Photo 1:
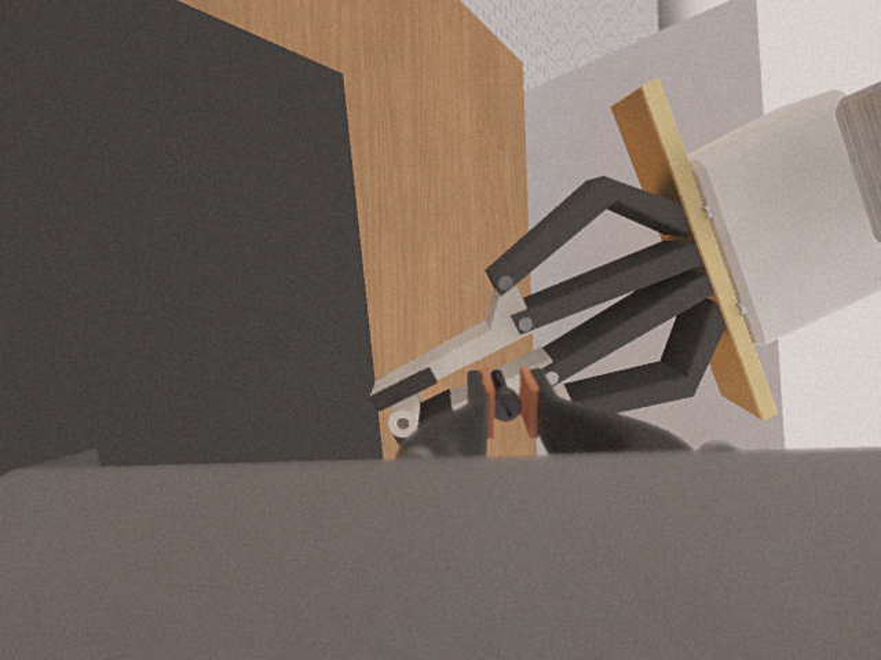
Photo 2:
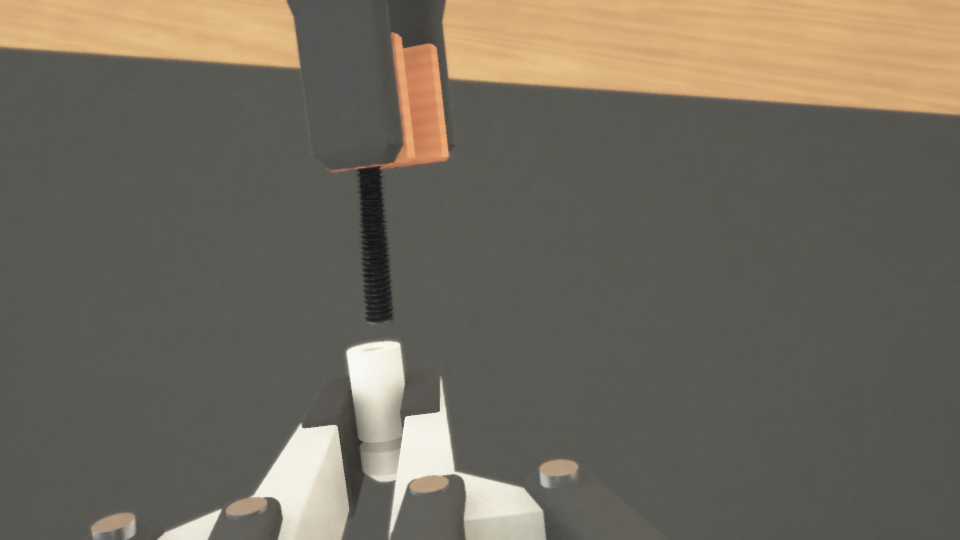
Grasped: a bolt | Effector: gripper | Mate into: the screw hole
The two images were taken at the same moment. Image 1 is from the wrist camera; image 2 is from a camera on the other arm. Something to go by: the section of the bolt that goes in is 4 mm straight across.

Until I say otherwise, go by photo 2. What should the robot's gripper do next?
Swing the bolt's rear end 3° left, pivoting on its tip. Shift the bolt 1 mm left and 36 mm farther from the camera. Then push it straight in.
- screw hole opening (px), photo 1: (402, 424)
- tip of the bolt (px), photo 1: (496, 375)
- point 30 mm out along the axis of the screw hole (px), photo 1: (391, 477)
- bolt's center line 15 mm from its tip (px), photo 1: (501, 392)
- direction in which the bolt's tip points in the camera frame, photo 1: [0.02, -0.19, 0.98]
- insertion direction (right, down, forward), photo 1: [0.00, -0.25, 0.97]
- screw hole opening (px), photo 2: (373, 347)
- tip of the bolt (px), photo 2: (379, 321)
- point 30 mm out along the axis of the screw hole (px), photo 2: (352, 181)
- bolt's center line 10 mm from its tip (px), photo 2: (374, 246)
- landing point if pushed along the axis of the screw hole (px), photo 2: (389, 399)
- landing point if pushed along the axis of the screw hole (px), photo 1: (492, 363)
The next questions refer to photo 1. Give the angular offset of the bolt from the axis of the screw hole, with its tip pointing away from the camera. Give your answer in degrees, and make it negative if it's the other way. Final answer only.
3
